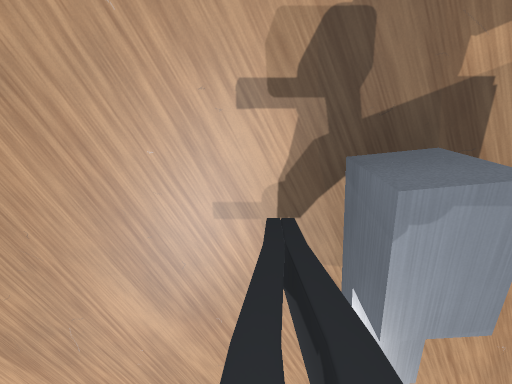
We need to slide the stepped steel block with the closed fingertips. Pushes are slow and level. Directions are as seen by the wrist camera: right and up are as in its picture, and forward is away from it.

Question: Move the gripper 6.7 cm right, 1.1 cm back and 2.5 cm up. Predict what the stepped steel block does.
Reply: It slides, and turns clockwise by about 30° (seen from above).

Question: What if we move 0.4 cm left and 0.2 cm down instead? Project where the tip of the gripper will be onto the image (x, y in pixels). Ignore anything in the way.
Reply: (271, 243)

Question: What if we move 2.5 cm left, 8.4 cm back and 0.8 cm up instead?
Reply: (150, 308)
